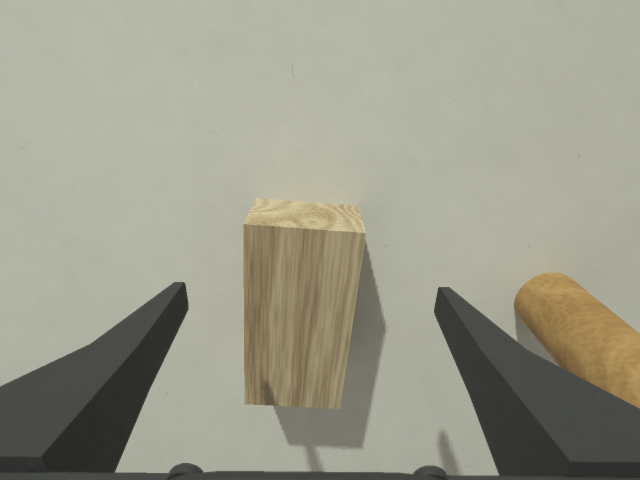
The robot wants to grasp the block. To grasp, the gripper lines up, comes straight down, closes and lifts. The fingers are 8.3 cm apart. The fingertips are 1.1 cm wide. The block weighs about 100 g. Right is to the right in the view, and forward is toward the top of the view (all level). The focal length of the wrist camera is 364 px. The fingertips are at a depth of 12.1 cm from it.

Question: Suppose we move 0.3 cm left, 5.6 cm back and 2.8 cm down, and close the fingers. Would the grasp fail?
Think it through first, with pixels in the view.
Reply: Open fingertips: [218, 363] and [395, 365]
Their height above the table: 3.8 cm
Way in: clear.
Between the pads: nothing. They close 0.5 cm short of it.
Answer: Yes.
